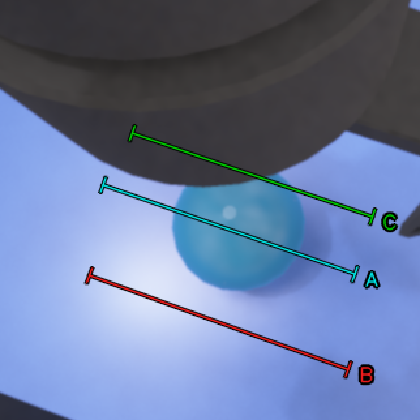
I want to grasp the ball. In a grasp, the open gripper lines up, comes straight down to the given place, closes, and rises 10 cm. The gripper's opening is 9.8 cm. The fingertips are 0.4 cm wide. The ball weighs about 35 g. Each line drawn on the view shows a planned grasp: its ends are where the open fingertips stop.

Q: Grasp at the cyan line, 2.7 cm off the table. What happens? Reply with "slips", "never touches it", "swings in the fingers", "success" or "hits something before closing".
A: success
